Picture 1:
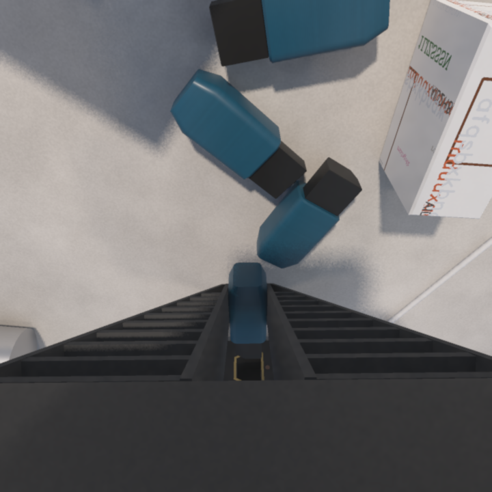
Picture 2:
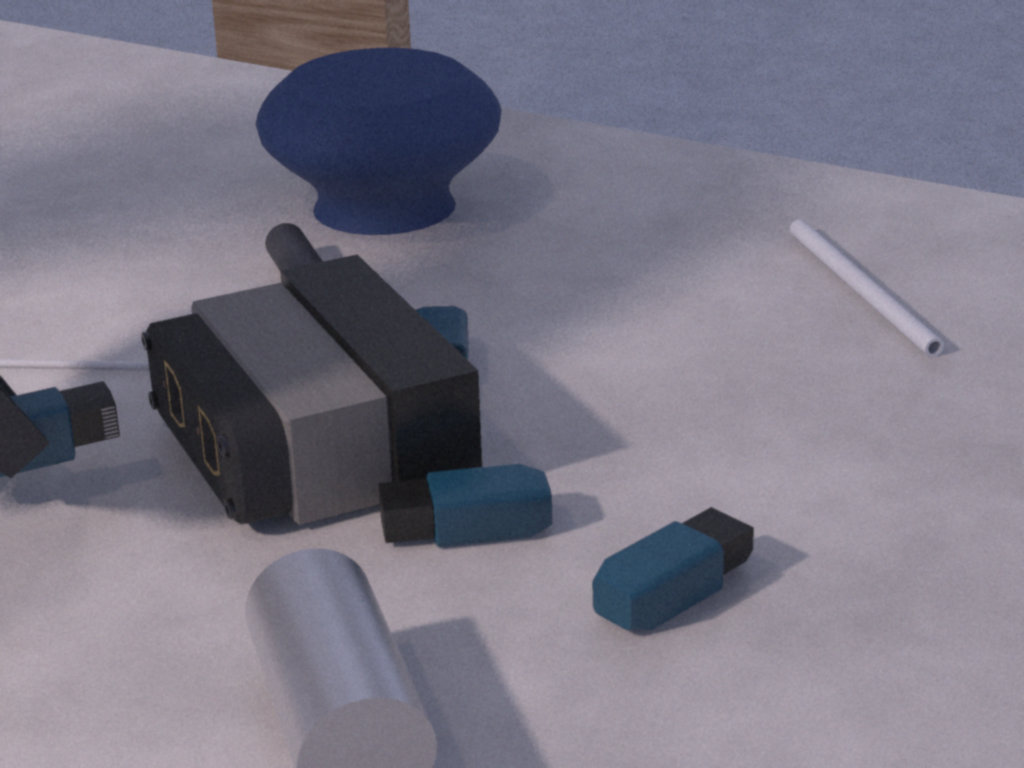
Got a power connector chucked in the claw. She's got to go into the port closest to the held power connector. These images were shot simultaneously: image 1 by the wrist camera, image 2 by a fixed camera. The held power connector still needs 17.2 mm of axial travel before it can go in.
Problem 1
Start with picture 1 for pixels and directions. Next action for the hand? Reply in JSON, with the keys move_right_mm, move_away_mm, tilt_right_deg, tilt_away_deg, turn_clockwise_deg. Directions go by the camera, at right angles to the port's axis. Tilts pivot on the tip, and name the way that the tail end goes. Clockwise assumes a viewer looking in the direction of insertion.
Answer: {"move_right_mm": 0.1, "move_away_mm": 0.0, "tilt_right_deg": 0, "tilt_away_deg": 0, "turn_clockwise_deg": 0}
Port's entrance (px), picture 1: [248, 367]
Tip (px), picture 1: [248, 345]
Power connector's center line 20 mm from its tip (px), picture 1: [248, 314]
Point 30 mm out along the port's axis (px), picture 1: [248, 326]
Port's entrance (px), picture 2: [175, 397]
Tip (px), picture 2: [112, 412]
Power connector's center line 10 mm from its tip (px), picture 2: [75, 420]
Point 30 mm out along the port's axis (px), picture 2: [65, 422]
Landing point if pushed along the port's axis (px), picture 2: [175, 397]
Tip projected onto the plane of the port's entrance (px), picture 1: [248, 367]
